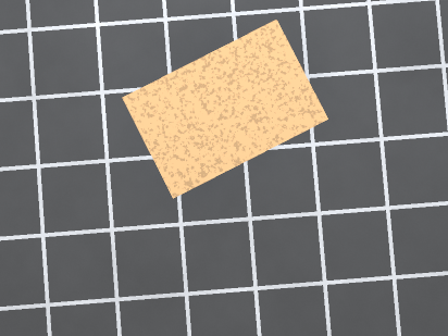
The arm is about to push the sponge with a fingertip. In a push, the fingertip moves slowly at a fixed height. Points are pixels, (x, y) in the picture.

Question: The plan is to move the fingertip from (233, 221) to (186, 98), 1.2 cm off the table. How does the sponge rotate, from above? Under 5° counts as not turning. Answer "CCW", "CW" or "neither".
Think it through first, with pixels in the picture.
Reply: In the picture, it goes mostly up.
The center of mass is at (224, 110).
The push's line passes left of the center of mass.
Pushing up, left of the center of mass, turns it clockwise.
Answer: CW
